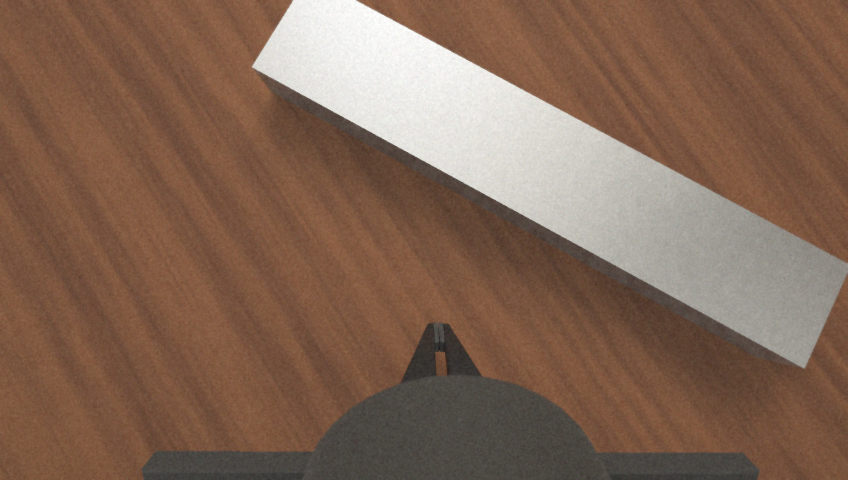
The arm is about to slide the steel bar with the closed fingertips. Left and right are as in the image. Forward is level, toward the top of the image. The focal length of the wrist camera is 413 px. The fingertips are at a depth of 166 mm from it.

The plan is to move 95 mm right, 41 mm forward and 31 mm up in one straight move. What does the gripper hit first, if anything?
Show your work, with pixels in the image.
Path of the gripper's tip: (437, 327) to (722, 215)
Height above the table: 12 mm to 44 mm
Nothing is in the way.
Answer: Nothing
